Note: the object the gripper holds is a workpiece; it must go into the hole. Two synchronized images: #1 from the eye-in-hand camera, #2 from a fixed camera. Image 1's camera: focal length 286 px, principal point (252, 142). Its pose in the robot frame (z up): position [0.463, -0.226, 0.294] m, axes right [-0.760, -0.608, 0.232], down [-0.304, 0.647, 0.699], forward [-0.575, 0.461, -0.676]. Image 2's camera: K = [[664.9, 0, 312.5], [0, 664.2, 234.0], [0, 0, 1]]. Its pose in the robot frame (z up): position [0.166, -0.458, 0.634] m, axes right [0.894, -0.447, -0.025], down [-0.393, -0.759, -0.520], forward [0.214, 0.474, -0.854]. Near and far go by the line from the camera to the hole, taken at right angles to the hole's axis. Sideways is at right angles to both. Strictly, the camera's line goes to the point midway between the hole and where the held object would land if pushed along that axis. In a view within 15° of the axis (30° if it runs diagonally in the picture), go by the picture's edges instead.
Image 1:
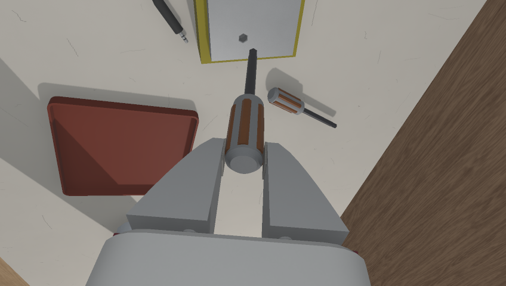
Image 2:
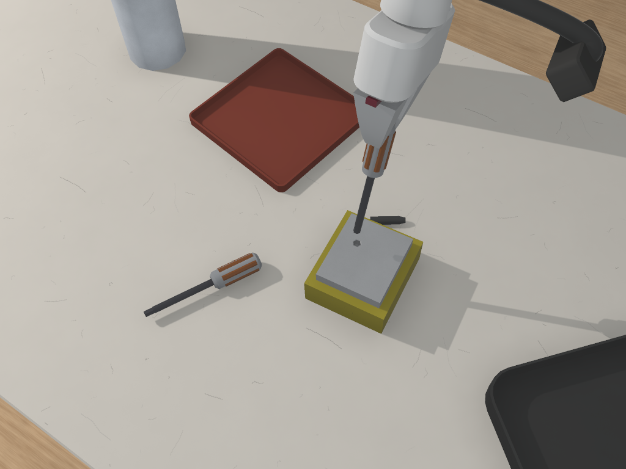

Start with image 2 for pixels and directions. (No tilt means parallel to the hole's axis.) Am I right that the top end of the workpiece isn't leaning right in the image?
No

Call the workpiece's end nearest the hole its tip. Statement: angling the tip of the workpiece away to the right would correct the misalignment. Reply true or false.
true

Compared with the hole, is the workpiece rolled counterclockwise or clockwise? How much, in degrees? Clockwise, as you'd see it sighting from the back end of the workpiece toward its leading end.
Unclear from this view: somewhere between 27° clockwise and 5° counterclockwise. I'd look again from closer, or from another side.

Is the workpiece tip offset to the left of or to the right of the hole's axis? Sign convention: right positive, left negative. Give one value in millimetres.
-1.1

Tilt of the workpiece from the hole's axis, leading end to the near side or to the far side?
Near side

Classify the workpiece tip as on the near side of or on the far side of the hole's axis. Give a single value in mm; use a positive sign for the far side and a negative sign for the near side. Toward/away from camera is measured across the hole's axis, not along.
-2.8

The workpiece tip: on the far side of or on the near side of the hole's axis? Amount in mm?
2.8 mm to the near side
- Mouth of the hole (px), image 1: (243, 38)
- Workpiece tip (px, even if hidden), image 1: (253, 51)
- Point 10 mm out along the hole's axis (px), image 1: (245, 43)
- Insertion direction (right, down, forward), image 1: [-0.23, -0.70, 0.68]
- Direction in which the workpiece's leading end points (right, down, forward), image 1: [0.04, -0.68, 0.73]
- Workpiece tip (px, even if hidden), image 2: (356, 231)
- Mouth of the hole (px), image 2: (357, 242)
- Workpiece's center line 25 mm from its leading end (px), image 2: (361, 213)
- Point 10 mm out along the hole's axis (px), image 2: (357, 237)
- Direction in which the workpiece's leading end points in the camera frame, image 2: [-0.14, 0.69, 0.71]
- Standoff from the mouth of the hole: 26.4 mm
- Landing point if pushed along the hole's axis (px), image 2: (355, 245)
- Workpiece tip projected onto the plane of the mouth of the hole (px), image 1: (246, 38)

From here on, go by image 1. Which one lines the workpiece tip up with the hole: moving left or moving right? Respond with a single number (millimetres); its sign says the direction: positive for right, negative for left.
-2.7
